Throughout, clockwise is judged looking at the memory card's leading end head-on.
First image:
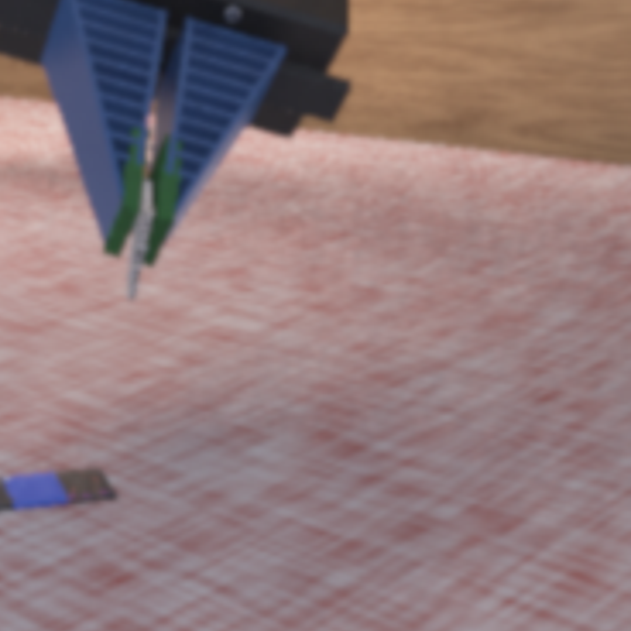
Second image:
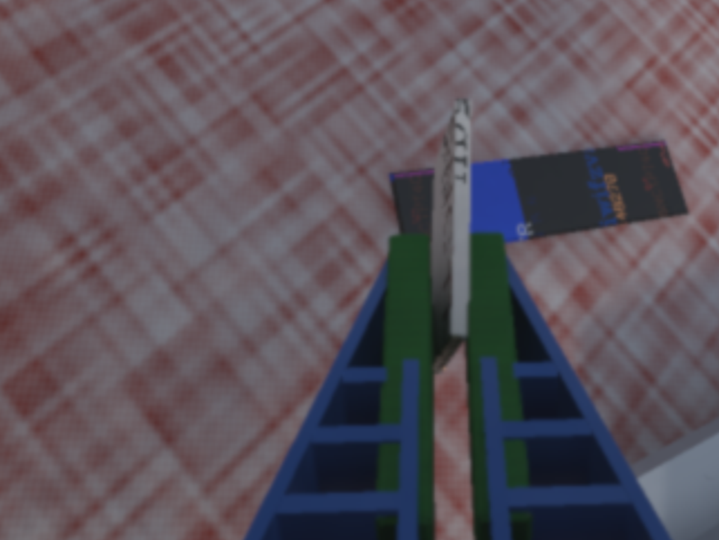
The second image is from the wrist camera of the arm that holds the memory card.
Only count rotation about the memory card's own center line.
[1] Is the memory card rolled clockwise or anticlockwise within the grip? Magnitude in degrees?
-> 9 degrees anticlockwise

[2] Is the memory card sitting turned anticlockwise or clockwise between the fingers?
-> Anticlockwise
